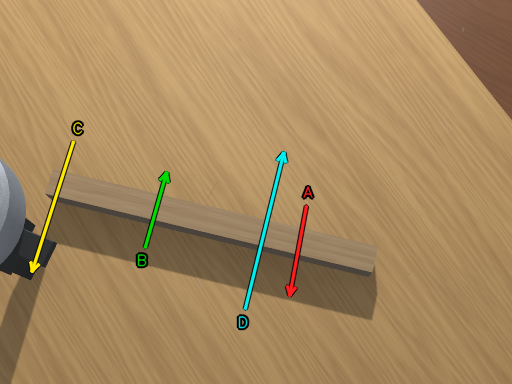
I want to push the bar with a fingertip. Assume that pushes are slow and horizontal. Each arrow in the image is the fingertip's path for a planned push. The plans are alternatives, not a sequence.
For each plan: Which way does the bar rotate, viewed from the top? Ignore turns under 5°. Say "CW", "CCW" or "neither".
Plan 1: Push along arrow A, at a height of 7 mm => CW
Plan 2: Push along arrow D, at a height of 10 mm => CCW
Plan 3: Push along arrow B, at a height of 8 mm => CW
